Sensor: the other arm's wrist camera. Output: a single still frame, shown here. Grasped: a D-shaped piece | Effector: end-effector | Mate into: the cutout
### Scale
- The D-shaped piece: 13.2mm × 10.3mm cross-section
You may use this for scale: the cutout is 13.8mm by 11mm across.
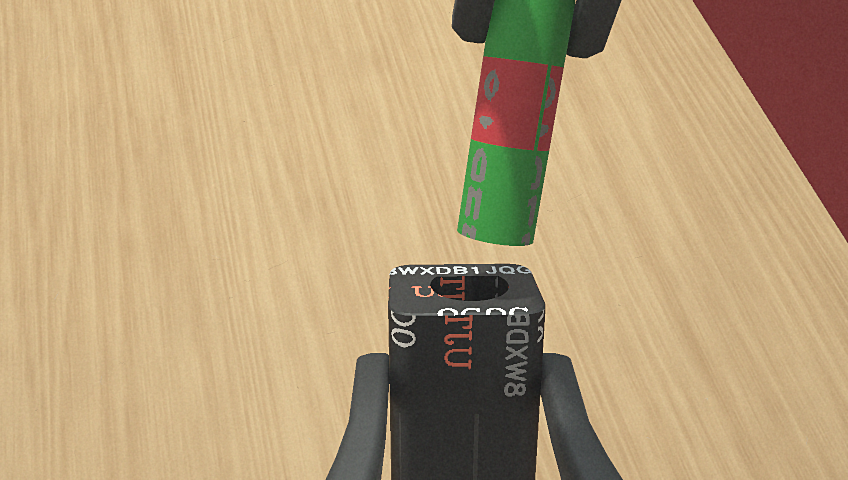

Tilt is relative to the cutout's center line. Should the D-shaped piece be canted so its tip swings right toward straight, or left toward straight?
Right

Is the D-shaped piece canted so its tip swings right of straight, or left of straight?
Left

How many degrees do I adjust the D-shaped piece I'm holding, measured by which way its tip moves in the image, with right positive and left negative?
7°

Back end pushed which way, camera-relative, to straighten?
Toward the camera.

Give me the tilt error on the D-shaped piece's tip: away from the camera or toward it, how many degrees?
Toward the camera, 7°

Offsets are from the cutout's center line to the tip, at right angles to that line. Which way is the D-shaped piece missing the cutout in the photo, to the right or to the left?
It's missing it to the right.
